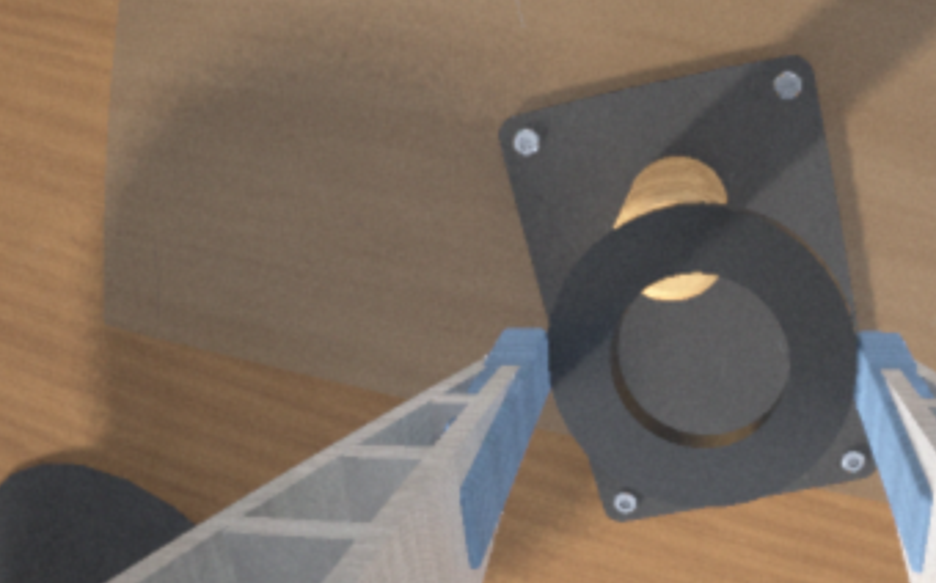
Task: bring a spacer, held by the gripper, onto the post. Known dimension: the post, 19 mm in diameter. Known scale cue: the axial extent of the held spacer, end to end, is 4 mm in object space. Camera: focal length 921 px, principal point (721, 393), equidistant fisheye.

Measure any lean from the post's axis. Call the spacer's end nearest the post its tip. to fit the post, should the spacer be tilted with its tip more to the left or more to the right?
left
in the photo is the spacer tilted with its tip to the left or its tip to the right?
right
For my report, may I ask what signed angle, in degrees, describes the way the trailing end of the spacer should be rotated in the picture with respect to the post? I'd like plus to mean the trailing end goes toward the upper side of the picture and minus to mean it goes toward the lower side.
-6°
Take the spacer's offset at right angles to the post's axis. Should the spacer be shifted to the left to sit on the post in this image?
Yes
